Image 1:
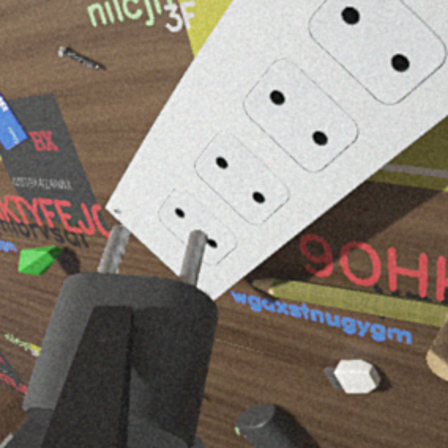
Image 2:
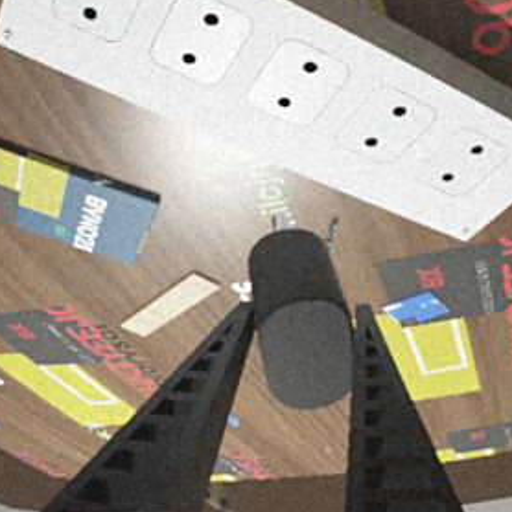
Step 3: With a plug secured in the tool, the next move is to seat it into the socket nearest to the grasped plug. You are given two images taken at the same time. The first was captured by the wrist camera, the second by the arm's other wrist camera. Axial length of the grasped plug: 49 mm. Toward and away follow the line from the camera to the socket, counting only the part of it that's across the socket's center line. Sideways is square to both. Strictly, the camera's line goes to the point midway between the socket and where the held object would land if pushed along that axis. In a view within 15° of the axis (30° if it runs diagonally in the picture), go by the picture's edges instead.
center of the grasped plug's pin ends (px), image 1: (159, 231)
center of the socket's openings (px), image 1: (298, 117)
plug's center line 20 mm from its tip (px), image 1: (138, 303)
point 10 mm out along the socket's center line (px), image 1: (285, 130)
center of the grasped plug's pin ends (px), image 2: (282, 247)
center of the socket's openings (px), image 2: (296, 85)
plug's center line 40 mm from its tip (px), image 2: (303, 334)
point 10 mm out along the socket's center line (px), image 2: (295, 102)
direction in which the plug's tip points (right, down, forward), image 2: [-0.24, -0.38, 0.89]
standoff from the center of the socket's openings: 70.2 mm
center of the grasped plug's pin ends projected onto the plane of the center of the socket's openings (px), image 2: (293, 92)
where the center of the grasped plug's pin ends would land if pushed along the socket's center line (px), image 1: (289, 111)
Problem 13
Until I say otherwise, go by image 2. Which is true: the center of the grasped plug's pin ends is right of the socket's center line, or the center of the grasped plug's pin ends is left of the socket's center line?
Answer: left
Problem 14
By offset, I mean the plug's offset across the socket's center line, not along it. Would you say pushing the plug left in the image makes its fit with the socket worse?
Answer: Yes
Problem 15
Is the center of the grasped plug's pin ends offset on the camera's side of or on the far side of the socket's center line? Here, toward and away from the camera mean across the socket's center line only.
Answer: far side
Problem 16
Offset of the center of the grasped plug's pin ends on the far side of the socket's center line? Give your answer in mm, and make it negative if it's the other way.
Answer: +3.5
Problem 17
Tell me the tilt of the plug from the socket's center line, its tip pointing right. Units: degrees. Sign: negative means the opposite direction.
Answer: -9
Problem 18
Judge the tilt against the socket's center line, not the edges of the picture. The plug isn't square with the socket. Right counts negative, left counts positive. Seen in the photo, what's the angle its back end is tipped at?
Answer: -9°
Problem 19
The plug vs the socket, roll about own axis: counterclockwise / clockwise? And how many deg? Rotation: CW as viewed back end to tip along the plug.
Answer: counterclockwise, 34°
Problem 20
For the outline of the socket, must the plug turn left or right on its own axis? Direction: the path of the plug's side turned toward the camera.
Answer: right
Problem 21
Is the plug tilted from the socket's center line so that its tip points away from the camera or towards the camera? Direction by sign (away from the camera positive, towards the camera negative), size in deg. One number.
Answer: +23
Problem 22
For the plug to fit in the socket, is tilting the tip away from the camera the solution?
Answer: No
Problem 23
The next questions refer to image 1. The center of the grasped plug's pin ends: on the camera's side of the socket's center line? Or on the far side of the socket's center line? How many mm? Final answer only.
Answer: far side, 0.8 mm
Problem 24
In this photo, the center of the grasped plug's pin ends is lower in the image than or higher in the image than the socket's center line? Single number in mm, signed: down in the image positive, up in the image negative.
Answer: -3.6
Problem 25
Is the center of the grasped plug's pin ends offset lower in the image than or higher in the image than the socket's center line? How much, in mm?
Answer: higher, 3.6 mm
